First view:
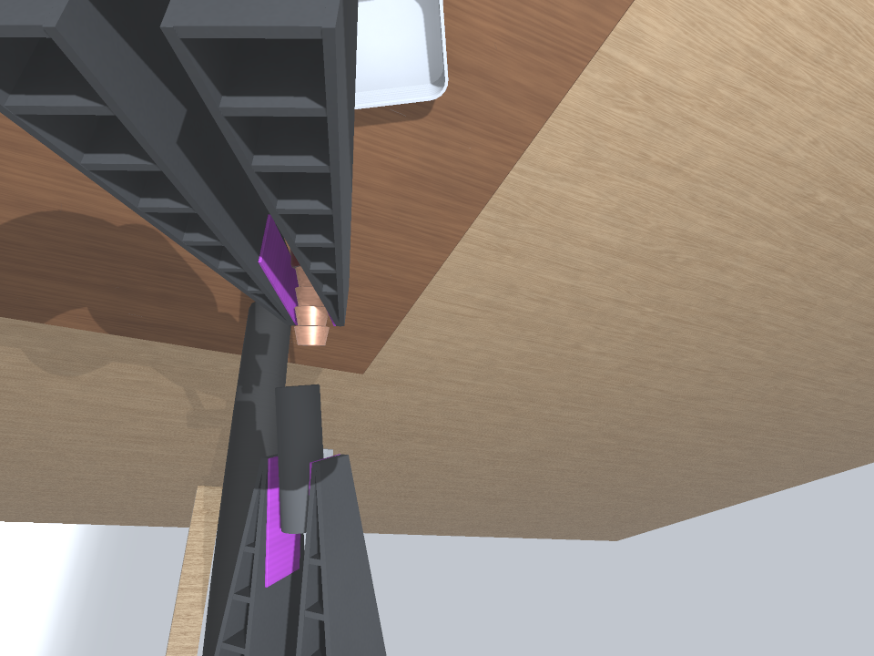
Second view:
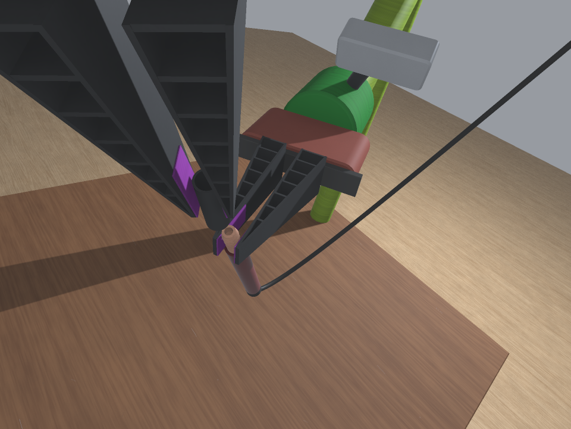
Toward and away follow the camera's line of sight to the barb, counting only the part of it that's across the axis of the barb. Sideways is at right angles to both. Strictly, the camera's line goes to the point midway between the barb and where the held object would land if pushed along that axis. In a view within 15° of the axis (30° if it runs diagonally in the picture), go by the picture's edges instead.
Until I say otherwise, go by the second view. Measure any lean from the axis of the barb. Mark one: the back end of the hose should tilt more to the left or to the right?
left

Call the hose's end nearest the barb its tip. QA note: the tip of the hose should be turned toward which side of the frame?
Right

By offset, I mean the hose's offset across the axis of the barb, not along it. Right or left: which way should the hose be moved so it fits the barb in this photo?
right

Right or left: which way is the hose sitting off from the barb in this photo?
left

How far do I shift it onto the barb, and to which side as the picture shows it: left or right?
2.8 mm to the right

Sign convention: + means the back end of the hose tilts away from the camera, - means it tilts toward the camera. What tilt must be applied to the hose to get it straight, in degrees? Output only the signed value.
+3

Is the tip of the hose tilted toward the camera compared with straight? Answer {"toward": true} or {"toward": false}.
{"toward": false}

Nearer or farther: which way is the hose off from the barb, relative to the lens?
Farther

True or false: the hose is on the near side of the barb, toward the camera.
False

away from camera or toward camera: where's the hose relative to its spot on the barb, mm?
away from camera, 2.8 mm
